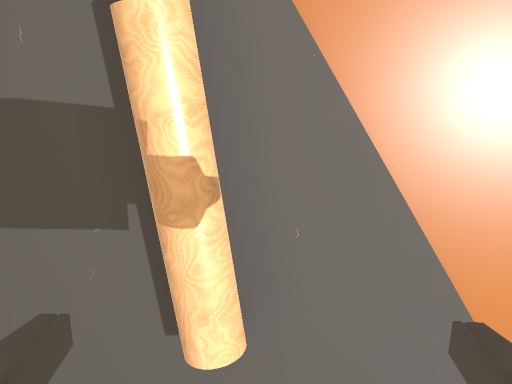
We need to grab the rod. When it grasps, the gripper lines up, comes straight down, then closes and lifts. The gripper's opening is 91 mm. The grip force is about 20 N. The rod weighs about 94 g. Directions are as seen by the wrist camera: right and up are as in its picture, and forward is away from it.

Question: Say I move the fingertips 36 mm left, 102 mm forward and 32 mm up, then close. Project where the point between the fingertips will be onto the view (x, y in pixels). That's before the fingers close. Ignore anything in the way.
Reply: (180, 195)

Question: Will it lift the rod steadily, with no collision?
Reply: No.
